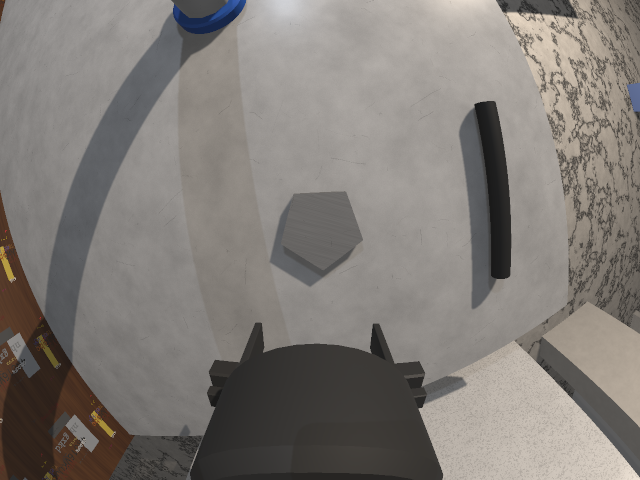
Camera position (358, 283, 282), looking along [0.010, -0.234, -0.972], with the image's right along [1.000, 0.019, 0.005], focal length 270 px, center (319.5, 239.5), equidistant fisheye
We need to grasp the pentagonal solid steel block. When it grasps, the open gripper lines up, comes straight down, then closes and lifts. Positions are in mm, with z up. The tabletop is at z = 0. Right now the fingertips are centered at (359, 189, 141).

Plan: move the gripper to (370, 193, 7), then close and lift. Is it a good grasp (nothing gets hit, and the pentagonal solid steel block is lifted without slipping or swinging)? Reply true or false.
false

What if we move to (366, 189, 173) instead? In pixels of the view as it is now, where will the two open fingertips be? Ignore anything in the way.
(265, 368) and (393, 367)

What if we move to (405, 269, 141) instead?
(343, 205) and (457, 209)

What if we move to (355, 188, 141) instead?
(256, 335) and (364, 336)

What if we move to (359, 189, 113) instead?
(270, 313) and (364, 314)
